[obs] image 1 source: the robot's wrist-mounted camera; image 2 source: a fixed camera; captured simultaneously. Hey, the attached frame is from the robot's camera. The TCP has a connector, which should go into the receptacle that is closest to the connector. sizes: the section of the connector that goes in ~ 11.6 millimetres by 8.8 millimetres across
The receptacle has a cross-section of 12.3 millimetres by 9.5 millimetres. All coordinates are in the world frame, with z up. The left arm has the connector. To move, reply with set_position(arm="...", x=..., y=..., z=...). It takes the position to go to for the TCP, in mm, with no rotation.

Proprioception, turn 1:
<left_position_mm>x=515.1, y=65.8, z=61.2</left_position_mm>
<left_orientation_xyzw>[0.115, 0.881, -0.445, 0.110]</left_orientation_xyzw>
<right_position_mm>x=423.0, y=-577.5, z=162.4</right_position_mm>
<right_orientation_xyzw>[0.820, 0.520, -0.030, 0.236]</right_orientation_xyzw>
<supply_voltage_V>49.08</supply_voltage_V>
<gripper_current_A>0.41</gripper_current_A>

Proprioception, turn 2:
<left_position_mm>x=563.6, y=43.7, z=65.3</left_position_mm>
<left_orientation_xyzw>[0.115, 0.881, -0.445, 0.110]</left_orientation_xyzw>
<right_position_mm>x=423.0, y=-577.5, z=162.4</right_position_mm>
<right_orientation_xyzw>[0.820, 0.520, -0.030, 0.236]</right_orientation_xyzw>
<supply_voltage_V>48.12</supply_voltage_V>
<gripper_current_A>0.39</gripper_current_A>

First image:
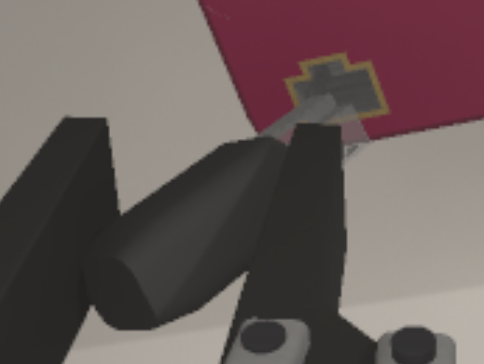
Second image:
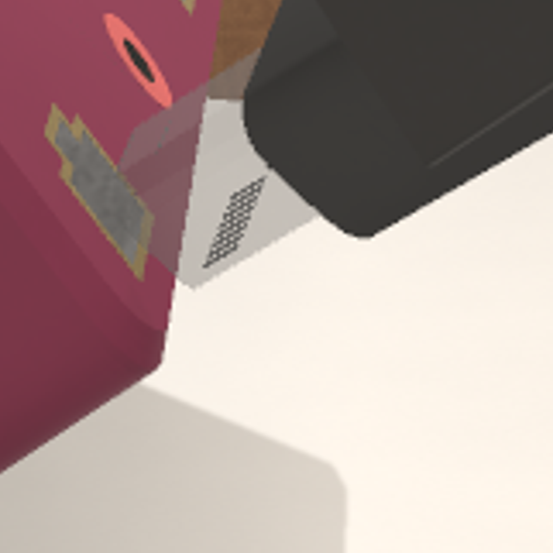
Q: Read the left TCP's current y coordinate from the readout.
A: 43.7 mm
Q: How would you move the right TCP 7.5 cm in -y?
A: set_position(arm="right", x=423.0, y=-652.5, z=162.4)
